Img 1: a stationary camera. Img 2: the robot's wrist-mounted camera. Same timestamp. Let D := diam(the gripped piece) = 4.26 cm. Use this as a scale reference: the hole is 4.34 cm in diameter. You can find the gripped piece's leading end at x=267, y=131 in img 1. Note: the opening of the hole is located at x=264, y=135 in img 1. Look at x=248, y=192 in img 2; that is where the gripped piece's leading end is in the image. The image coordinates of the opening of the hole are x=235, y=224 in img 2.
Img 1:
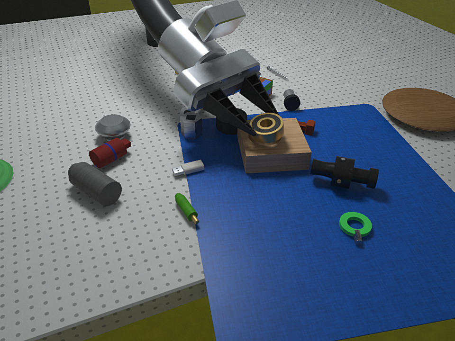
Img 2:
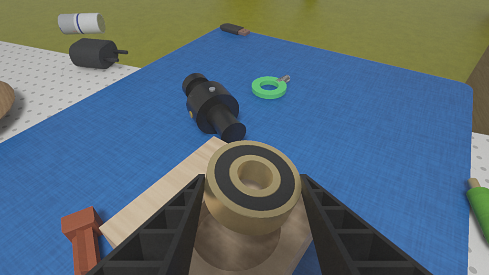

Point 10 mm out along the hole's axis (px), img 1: x=265, y=129
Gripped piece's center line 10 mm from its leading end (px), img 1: x=266, y=125
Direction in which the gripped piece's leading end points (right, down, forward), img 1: [0.15, 0.69, 0.71]
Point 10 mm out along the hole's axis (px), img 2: x=235, y=213
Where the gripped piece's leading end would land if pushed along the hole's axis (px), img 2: x=248, y=208
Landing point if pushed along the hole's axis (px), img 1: x=266, y=140
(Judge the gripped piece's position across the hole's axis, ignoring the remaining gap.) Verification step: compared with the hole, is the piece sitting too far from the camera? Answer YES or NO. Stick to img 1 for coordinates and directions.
NO
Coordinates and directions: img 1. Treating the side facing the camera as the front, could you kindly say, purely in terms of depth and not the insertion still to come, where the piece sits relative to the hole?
In front of it
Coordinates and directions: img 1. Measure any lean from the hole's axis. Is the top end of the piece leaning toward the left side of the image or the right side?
Left side
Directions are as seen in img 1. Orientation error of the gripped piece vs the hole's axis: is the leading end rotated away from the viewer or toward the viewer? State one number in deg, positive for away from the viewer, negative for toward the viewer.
8
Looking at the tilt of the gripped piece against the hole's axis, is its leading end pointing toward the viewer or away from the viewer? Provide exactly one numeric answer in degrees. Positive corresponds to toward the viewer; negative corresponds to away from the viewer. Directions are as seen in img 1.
-8
